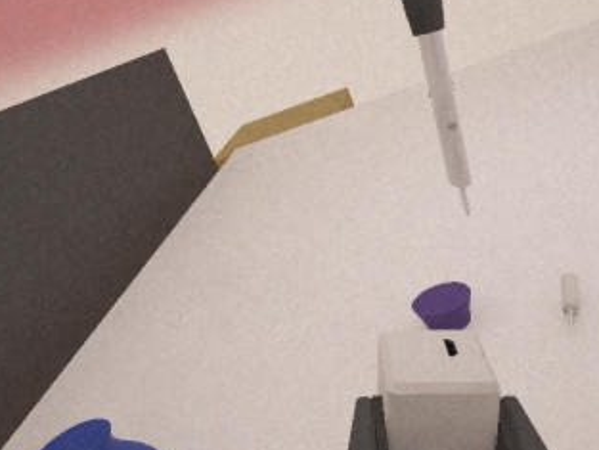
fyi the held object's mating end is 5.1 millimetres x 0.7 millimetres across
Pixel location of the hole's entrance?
[450, 347]

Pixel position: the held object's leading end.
[466, 211]

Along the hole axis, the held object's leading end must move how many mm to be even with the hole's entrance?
26 mm

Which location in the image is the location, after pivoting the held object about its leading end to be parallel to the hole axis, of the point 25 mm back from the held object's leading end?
[476, 41]

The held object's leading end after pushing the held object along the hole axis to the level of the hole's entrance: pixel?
[457, 364]

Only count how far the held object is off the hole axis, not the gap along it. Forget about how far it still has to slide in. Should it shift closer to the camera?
No

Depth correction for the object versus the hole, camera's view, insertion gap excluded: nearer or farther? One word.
farther

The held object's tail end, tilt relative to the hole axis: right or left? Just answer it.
Left

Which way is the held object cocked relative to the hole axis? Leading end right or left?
Right

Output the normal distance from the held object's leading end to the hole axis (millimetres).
6 mm
